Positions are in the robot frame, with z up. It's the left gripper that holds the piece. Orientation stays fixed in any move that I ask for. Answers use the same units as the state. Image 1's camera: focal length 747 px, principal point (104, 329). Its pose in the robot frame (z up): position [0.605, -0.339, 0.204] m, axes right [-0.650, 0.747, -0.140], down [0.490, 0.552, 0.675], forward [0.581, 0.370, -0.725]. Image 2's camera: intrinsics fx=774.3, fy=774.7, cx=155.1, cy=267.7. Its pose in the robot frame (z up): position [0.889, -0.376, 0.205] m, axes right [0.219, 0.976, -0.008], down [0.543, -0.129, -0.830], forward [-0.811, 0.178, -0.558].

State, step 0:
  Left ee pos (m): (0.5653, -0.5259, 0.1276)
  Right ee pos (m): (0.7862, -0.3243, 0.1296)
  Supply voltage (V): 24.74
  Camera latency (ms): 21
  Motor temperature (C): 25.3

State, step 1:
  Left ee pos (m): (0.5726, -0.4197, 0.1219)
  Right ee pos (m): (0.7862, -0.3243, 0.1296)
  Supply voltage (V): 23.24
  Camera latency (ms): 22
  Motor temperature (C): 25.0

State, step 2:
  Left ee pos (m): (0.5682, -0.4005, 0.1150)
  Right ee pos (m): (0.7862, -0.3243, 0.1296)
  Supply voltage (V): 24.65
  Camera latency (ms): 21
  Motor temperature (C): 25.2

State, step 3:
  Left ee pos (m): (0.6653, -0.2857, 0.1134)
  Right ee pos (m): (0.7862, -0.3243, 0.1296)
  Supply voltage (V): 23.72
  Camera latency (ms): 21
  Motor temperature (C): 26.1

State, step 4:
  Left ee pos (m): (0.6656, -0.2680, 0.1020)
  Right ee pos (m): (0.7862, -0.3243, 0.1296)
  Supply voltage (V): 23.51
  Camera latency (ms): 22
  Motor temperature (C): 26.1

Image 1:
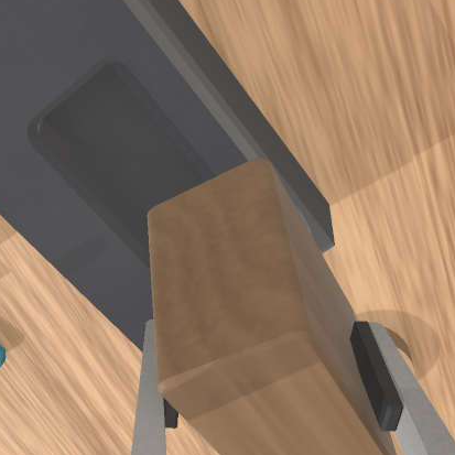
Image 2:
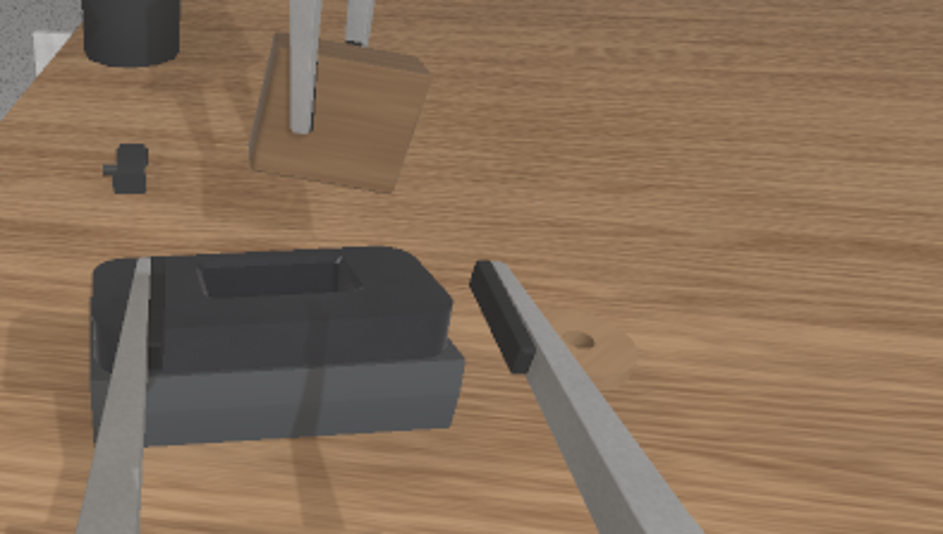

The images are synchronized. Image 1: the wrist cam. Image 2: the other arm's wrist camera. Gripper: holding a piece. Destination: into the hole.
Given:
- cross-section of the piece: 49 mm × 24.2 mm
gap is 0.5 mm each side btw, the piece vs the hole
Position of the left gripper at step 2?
(0.5682, -0.4005, 0.1150)

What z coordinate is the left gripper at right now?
0.1020

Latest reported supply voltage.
23.51 V
